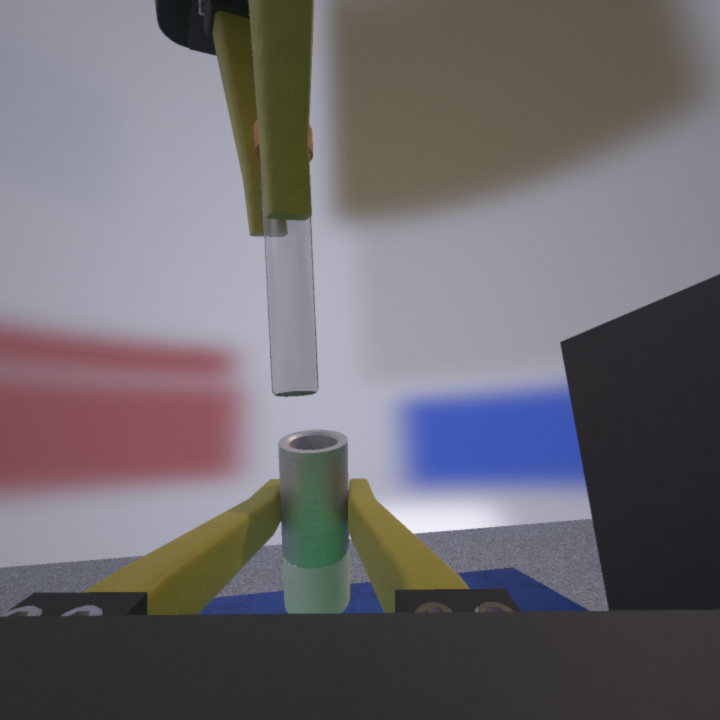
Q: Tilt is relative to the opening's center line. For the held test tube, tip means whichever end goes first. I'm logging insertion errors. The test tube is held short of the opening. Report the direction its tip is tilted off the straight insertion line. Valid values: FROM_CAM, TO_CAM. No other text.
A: TO_CAM
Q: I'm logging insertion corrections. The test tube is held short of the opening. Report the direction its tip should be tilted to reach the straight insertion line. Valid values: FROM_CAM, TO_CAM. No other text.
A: FROM_CAM
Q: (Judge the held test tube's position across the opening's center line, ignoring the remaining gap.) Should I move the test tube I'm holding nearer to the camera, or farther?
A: I should move it farther.
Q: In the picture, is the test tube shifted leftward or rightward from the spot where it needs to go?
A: It's shifted leftward.
